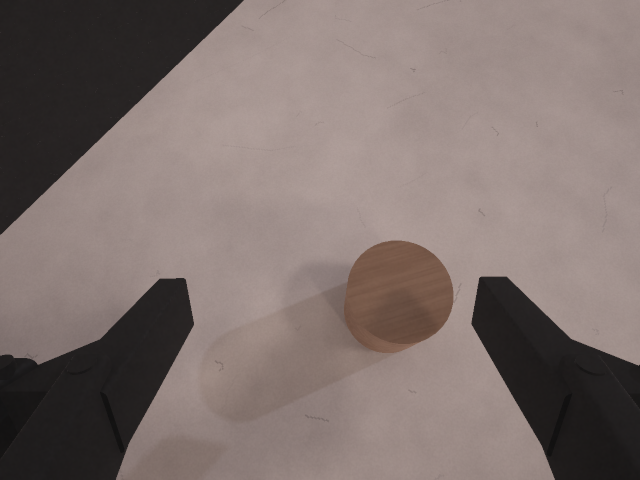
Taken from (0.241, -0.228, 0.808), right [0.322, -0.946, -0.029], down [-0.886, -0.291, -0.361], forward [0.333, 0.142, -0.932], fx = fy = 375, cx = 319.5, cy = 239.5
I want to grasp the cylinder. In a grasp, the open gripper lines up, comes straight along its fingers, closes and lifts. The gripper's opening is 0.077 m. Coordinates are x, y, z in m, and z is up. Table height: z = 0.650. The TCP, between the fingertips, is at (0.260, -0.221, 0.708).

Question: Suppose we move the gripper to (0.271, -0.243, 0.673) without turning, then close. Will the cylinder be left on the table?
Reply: No

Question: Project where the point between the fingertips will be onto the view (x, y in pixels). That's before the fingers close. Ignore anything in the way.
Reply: (397, 312)

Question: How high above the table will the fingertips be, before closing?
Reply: 0.023 m
